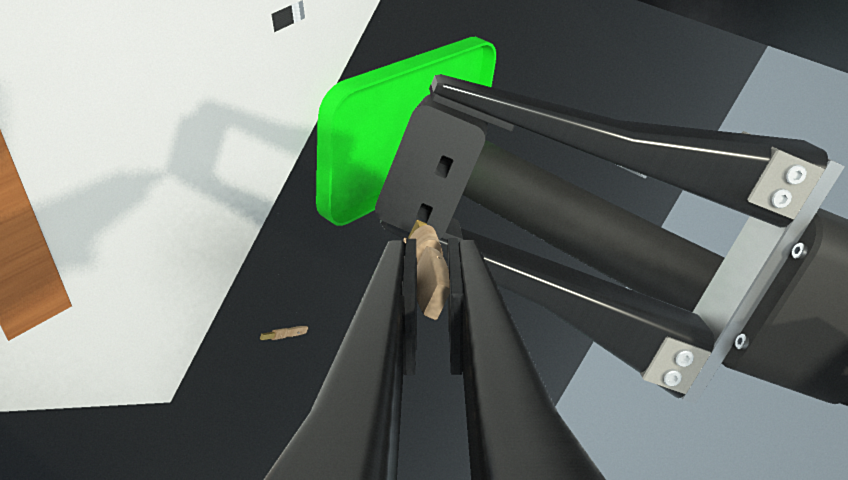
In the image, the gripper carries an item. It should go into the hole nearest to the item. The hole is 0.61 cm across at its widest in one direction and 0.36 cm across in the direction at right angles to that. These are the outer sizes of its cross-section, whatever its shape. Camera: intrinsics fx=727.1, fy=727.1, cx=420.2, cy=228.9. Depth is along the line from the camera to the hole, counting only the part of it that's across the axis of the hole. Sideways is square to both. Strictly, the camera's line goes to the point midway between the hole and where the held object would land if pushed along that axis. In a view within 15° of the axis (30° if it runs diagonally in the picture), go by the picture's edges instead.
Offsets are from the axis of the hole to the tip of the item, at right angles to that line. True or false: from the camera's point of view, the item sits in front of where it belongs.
True
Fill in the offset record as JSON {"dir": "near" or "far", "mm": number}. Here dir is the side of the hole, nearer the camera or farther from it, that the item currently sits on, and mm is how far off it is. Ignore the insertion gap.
{"dir": "near", "mm": 2.2}
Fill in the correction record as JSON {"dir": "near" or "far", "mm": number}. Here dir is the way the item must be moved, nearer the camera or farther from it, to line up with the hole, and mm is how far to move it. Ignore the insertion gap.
{"dir": "far", "mm": 2.2}
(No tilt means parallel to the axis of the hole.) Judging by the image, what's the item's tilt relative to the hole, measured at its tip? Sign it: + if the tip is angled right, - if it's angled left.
-8.2°
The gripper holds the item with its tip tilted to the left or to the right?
The tip is tilted to the left.
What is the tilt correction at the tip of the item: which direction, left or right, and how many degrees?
Right, 8.2°
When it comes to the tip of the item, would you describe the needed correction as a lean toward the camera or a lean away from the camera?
Toward
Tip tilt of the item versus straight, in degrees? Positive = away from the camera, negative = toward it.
+8.7°
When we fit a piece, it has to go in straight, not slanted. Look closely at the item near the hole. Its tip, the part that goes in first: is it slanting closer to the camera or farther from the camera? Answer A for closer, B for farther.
B
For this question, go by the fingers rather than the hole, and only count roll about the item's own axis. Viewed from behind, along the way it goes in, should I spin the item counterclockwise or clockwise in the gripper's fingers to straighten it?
counterclockwise
